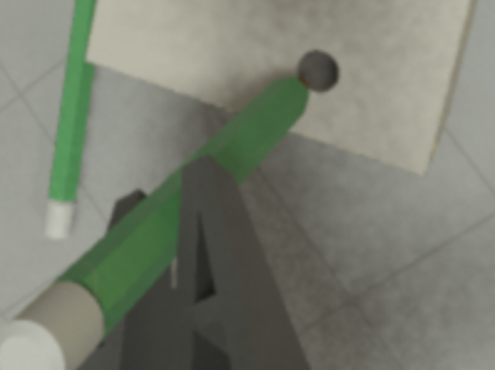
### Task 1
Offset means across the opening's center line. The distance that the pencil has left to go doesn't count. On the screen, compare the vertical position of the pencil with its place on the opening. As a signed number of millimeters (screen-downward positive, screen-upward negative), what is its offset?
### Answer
+1.6 mm

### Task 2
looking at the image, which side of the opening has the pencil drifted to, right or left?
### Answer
left

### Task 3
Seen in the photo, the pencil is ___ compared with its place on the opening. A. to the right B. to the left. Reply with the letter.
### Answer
B

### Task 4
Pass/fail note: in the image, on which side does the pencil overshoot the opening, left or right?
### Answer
Left
